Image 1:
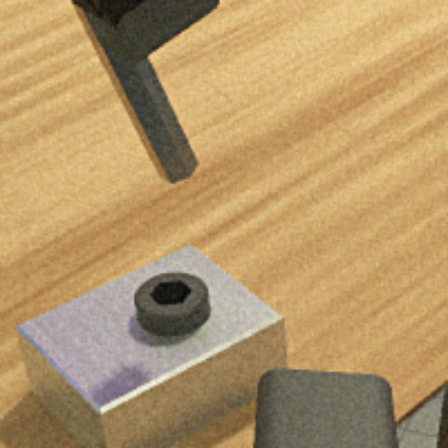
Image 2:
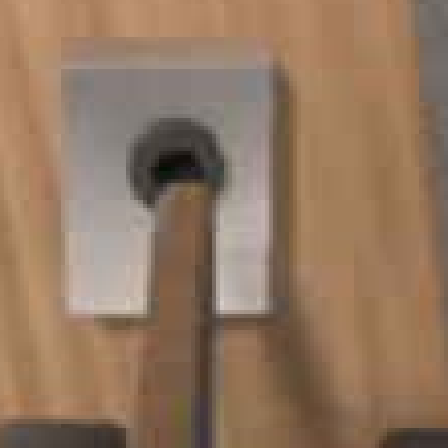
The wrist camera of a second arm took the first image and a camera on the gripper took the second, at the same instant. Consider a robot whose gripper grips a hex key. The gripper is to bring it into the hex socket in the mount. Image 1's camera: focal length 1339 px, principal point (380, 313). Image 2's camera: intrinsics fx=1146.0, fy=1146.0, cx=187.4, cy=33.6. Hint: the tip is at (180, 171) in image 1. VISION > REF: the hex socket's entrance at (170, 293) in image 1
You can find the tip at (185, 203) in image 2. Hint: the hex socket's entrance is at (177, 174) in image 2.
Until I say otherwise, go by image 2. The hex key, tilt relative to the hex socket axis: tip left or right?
right

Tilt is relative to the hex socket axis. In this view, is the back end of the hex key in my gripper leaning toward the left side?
Yes

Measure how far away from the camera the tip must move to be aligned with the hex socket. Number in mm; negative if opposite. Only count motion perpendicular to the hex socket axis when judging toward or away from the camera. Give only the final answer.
+4.6

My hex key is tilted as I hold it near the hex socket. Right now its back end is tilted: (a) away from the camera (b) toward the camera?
a

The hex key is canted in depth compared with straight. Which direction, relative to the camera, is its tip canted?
Toward the camera

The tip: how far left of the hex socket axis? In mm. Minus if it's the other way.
-0.6

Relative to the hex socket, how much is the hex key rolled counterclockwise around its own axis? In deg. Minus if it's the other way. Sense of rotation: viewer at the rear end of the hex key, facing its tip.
0
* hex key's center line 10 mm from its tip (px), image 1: (155, 121)
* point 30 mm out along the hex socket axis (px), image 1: (145, 132)
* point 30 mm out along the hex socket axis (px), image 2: (186, 282)
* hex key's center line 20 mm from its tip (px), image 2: (178, 339)
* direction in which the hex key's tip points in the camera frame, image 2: [0.03, -0.47, 0.88]
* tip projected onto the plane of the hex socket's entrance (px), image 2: (179, 138)
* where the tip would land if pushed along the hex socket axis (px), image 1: (195, 281)
